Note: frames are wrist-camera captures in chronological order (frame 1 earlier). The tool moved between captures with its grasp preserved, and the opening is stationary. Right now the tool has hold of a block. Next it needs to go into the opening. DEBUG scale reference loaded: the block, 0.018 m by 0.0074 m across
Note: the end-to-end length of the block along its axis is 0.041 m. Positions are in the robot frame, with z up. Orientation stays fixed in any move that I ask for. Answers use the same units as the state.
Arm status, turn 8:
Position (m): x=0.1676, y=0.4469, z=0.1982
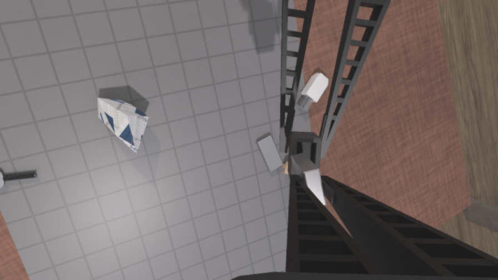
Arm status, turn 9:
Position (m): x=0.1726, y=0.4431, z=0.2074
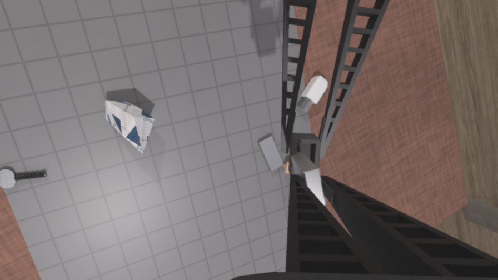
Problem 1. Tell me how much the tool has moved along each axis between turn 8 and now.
x=0.0050, y=-0.0038, z=0.0092

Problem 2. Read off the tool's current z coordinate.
0.2074 m
